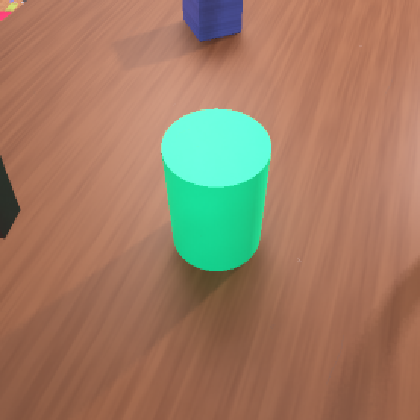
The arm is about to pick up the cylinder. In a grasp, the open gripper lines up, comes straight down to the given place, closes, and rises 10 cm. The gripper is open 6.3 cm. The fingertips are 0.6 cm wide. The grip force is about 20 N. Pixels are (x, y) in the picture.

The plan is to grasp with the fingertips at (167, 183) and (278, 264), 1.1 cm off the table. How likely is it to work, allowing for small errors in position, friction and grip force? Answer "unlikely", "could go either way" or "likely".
likely
